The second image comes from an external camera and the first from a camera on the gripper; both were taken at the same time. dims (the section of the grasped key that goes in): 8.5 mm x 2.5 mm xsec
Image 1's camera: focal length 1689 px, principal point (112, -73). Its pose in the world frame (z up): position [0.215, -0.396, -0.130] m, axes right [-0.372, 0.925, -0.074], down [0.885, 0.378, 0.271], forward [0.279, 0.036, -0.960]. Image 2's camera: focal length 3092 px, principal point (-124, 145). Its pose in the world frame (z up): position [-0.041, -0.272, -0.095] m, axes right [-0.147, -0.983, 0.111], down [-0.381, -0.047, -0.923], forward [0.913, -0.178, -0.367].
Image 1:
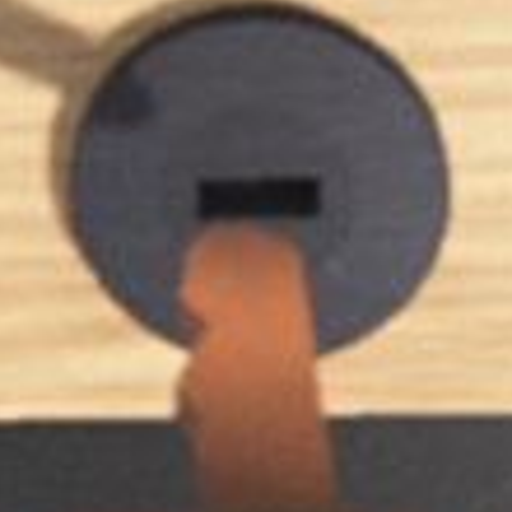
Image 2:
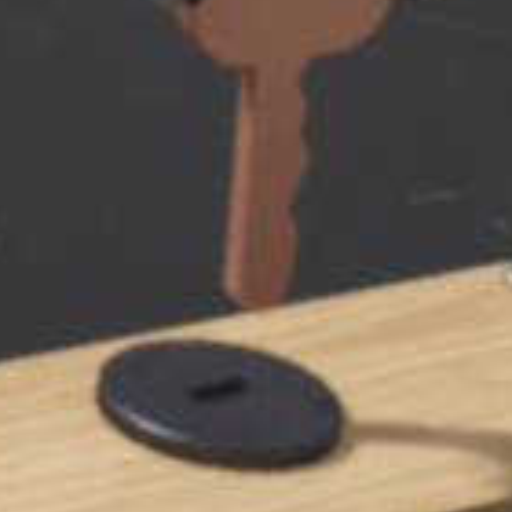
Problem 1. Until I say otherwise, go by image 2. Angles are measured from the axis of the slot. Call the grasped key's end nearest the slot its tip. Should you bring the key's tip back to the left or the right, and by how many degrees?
The left, 4°
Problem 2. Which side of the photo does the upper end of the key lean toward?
The left.
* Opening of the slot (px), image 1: (258, 198)
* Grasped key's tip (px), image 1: (230, 242)
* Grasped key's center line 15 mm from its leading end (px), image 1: (241, 370)
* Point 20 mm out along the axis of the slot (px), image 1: (261, 334)
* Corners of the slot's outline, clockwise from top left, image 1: (194, 179), (320, 176), (322, 217), (196, 220)
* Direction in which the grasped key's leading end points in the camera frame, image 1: [0.02, -0.33, 0.94]
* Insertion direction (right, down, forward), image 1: [0.07, -0.27, 0.96]
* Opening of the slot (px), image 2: (221, 390)
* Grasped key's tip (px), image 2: (259, 308)
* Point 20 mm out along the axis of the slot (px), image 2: (248, 230)
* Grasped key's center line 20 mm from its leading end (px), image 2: (274, 141)
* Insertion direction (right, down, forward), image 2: [-0.11, 0.92, 0.37]
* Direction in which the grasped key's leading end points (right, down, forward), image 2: [-0.04, 0.94, 0.34]
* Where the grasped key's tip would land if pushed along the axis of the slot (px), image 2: (244, 394)
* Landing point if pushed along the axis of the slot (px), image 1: (231, 175)
